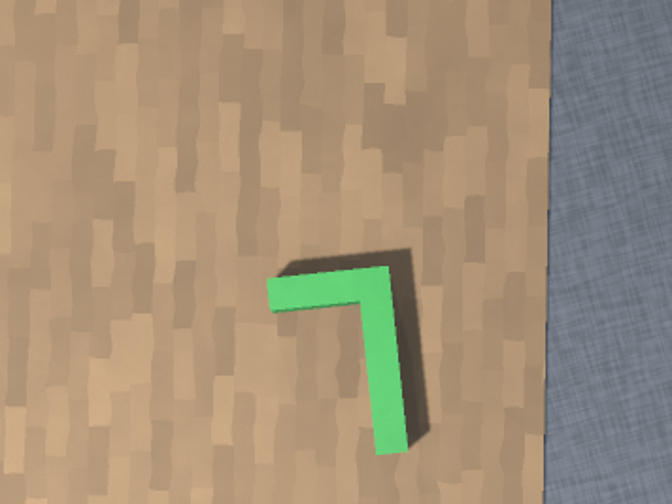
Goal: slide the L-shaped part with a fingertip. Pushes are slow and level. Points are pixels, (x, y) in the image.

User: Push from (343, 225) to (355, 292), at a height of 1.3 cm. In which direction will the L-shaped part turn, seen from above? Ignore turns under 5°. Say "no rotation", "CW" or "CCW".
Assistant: no rotation

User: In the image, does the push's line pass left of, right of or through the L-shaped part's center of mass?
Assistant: Through it

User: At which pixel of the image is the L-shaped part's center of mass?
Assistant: (360, 338)
